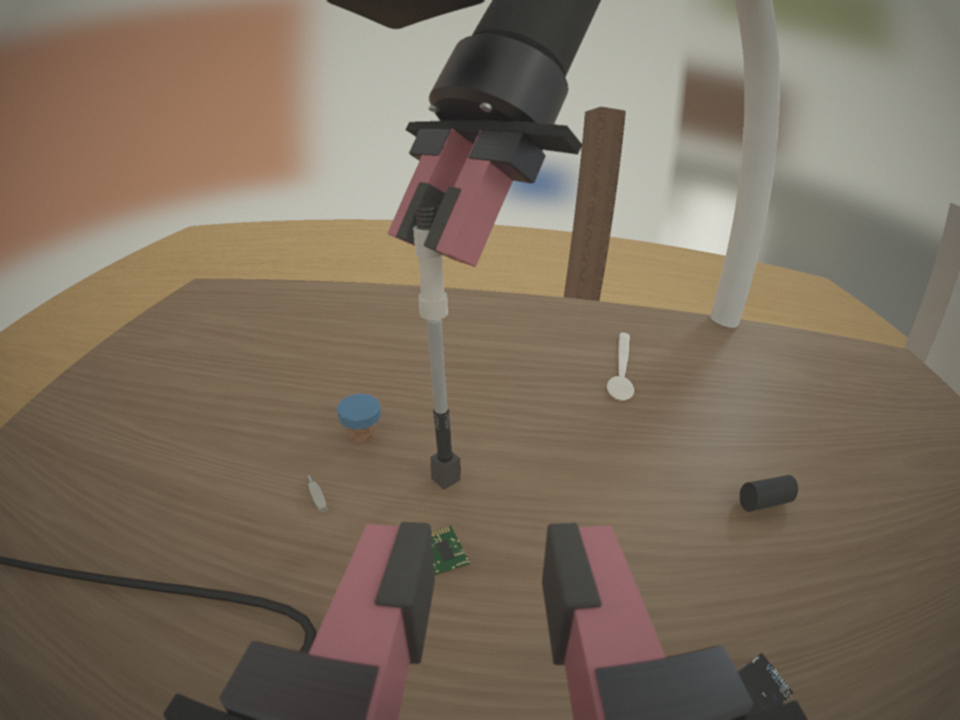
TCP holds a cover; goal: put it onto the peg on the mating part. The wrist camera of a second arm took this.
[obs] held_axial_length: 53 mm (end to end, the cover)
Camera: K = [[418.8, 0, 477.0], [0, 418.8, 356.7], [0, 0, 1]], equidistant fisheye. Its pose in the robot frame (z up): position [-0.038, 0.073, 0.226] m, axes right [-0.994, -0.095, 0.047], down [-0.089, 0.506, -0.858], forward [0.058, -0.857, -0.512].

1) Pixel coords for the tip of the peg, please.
[434, 318]
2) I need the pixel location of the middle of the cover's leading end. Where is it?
[433, 313]
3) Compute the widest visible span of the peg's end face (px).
12
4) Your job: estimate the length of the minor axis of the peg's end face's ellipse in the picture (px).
6
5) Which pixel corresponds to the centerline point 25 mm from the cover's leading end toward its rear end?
[430, 265]
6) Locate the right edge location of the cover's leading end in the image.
[447, 312]
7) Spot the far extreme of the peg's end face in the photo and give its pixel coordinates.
[433, 315]
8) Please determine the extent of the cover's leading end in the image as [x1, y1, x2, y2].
[419, 307, 447, 320]
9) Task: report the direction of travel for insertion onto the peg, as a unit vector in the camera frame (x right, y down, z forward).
[0.01, 0.83, 0.56]
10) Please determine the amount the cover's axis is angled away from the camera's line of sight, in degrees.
62
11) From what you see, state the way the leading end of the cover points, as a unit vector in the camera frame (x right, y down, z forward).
[0.01, 0.83, 0.55]
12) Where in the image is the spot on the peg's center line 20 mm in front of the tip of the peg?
[431, 283]
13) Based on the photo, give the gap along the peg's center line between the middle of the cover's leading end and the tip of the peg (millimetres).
11
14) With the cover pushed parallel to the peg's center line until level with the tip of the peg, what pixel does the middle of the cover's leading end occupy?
[435, 333]
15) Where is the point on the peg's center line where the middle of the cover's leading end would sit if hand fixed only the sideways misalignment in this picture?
[432, 299]
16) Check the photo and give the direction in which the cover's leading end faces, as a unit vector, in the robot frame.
[-0.05, -0.06, -1.00]
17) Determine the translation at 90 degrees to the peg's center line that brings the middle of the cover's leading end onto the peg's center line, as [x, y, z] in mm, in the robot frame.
[3.6, -15.5, 0.7]
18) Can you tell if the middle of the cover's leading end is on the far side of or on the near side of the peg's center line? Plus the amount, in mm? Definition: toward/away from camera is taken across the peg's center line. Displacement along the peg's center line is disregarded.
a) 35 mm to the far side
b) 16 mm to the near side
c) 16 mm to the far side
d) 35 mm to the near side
b
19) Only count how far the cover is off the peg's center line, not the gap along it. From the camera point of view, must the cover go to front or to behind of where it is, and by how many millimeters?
To behind, 16 mm
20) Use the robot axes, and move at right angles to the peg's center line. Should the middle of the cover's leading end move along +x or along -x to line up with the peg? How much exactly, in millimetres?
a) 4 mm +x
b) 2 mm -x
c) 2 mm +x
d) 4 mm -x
a
